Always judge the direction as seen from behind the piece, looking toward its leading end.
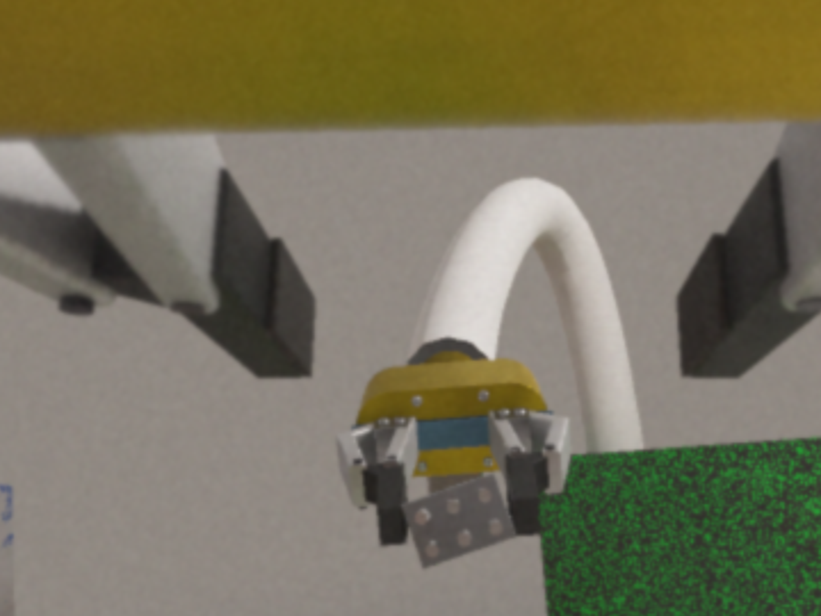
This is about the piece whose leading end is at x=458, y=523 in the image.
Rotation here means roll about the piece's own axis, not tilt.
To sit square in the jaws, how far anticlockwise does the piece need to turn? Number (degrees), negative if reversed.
+15
